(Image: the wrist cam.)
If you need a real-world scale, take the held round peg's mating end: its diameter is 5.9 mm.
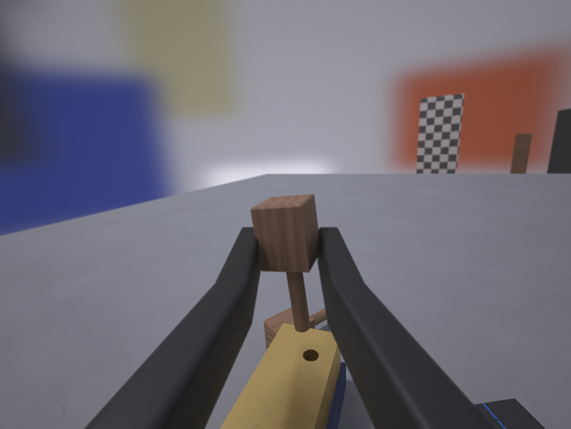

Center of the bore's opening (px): (310, 355)
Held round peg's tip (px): (302, 328)
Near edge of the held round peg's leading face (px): (302, 332)
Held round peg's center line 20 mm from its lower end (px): (295, 279)
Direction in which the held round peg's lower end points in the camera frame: [0.14, 0.96, 0.24]
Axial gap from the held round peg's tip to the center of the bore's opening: 11.6 mm
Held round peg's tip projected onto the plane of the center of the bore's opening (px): (304, 354)
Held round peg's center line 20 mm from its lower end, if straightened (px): (300, 279)
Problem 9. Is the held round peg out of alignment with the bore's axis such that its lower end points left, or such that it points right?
Right
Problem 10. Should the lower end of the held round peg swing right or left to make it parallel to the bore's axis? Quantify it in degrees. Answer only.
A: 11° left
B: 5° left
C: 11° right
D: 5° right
B
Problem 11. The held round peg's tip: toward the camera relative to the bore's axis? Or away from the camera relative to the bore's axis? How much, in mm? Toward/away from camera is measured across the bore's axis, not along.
0.5 mm away
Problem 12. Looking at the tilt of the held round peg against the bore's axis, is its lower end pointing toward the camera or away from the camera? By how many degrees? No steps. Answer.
1° toward
